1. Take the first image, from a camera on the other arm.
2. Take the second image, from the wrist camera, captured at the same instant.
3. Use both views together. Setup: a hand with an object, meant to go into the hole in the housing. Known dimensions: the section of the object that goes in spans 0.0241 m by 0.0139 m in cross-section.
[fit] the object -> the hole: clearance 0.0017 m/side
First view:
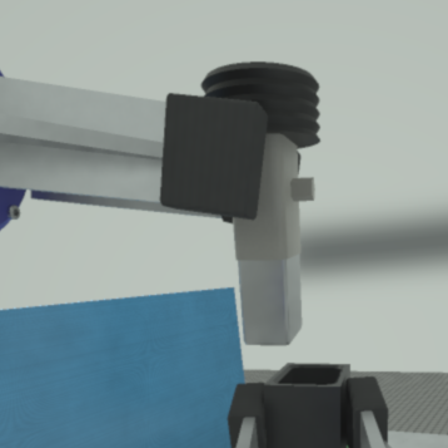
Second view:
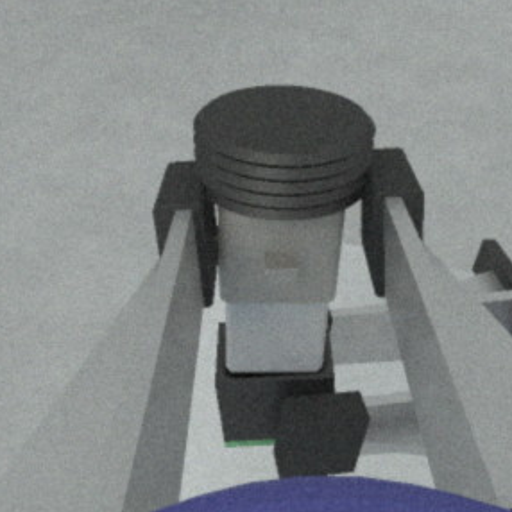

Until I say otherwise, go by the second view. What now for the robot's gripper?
Tilt the object's tail end 6° left, pivoting on its tip. Shift the object 11.1 mm away from the camera. Then push it straight in.
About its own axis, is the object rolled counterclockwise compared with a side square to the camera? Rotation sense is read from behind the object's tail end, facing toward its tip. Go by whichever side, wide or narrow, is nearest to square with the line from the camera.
Yes
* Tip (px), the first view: (274, 336)
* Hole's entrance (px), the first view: (310, 373)
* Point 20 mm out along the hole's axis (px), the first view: (309, 309)
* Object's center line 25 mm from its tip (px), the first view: (270, 253)
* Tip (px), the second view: (273, 350)
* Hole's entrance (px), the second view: (273, 348)
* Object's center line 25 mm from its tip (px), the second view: (276, 278)
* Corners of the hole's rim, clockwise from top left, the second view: (226, 328), (320, 322), (325, 370), (223, 376)
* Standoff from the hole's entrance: 11.8 mm
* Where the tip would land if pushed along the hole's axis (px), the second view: (276, 381)
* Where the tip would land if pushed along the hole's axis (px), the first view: (276, 372)
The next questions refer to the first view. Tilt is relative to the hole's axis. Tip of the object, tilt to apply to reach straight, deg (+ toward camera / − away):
5°
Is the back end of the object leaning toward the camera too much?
Yes
